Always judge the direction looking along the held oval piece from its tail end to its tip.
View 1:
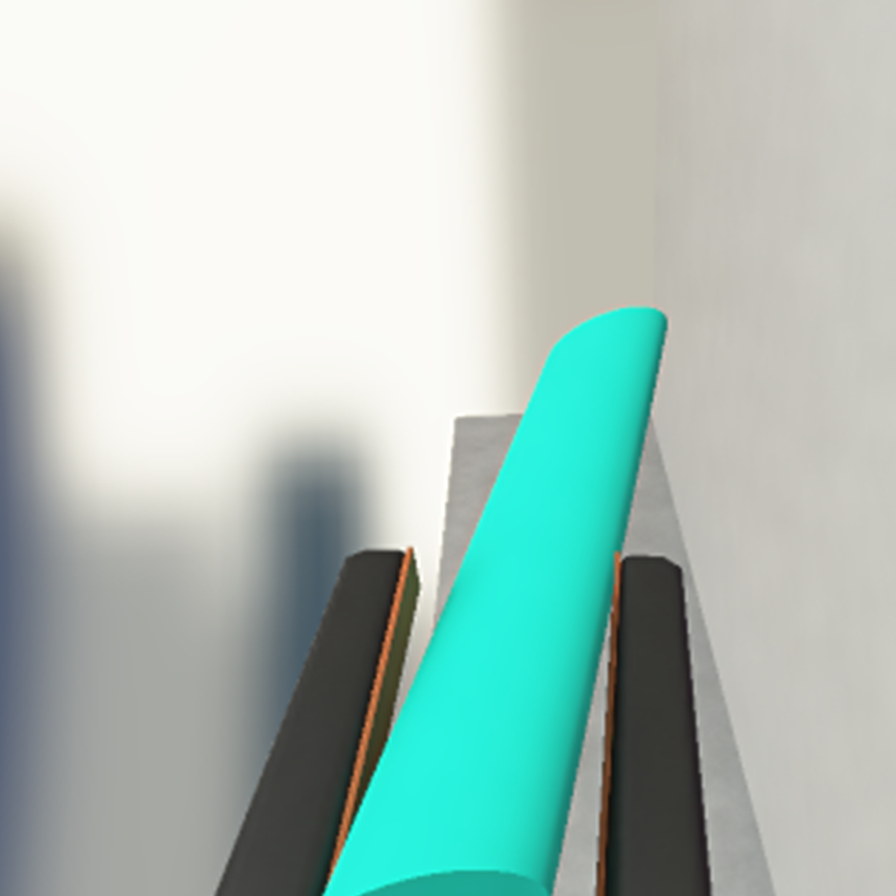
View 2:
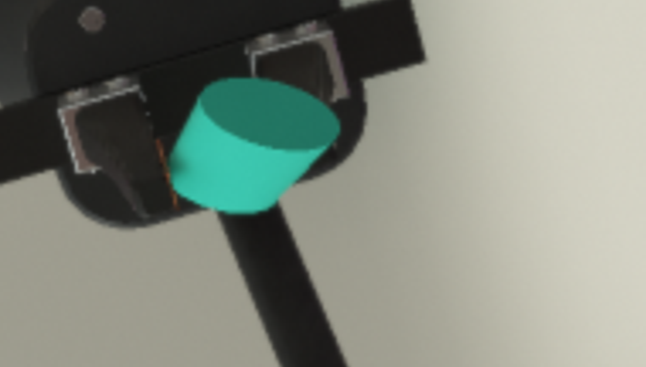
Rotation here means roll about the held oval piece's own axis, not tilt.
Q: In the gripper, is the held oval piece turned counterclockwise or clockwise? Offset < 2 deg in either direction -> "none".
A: Counterclockwise

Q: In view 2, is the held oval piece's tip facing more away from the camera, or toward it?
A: Toward
